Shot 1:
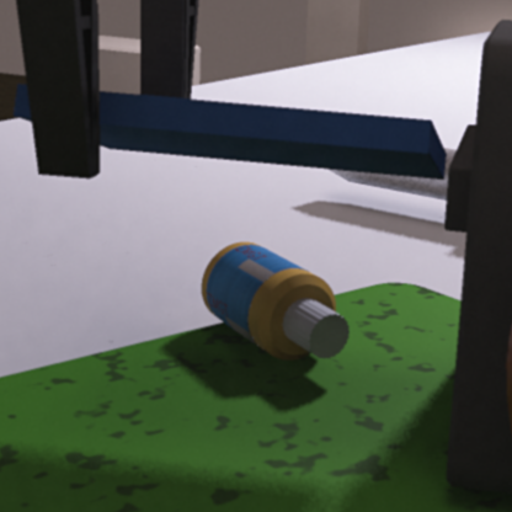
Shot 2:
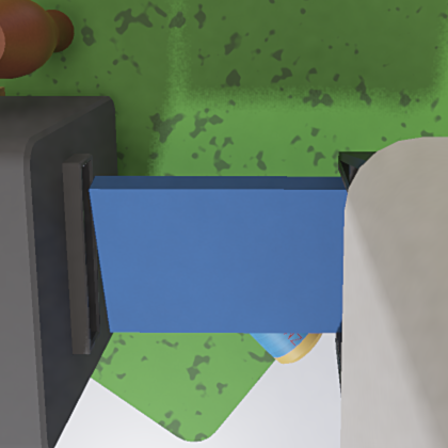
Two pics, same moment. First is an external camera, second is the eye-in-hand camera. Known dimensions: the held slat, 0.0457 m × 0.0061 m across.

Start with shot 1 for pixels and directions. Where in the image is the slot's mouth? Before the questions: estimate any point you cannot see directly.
[456, 171]
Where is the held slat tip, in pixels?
[439, 153]
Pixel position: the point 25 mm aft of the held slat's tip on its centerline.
[316, 142]
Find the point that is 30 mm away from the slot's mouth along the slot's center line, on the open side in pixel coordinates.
[310, 157]
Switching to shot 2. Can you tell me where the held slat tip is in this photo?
[102, 257]
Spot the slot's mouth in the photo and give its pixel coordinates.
[91, 253]
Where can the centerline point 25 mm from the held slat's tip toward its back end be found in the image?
[199, 257]
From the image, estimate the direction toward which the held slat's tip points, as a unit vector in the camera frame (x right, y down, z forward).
[-1.00, 0.00, 0.01]
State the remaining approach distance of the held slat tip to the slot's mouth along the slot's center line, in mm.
3.8 mm
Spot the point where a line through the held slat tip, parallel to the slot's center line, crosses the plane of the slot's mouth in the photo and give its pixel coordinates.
[87, 257]
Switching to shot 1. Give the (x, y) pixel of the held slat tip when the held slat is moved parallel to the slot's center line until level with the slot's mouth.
[458, 154]
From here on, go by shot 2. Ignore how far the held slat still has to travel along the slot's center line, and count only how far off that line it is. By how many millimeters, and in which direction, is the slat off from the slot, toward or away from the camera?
3.2 mm toward the camera
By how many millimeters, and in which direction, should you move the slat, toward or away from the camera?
3.2 mm away from the camera
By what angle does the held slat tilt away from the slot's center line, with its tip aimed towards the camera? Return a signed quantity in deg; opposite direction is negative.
0
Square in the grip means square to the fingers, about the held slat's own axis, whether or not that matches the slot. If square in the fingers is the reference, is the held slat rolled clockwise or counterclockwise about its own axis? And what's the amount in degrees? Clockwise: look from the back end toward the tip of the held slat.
18° counterclockwise
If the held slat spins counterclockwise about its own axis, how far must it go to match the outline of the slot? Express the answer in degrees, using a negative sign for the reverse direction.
-18
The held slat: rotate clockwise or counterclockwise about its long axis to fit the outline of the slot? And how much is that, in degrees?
18° clockwise
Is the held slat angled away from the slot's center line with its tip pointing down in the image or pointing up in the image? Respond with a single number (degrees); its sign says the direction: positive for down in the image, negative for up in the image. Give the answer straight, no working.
0
